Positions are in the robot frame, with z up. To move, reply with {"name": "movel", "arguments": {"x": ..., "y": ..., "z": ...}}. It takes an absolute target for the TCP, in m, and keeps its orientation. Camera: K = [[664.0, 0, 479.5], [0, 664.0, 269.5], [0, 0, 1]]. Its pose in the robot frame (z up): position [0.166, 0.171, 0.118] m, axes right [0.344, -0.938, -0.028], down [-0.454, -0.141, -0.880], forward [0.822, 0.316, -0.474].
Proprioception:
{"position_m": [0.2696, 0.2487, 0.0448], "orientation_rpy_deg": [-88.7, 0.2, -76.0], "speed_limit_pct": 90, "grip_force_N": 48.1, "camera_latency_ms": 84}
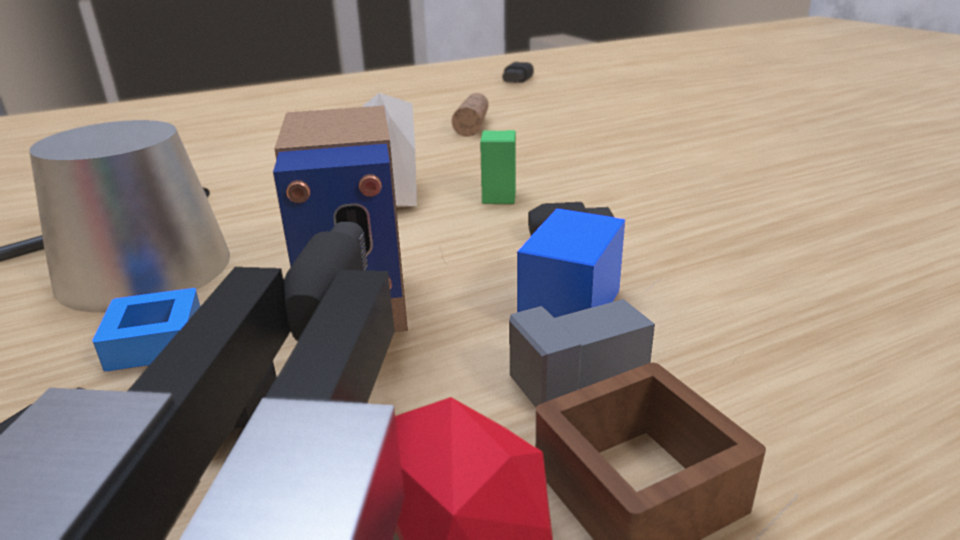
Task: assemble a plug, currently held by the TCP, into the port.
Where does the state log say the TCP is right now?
[0.2696, 0.2487, 0.0448]
